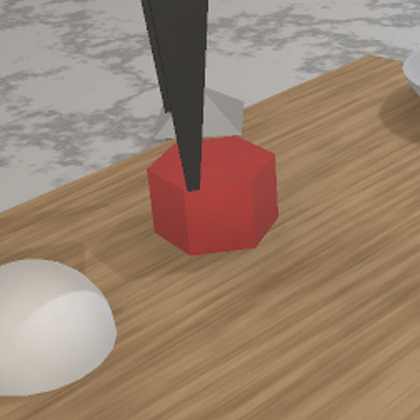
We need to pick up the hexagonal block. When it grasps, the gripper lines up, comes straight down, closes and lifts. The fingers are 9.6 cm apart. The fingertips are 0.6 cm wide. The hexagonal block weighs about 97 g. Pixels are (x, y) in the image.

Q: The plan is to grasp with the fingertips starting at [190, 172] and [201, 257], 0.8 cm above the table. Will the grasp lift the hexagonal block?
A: Yes
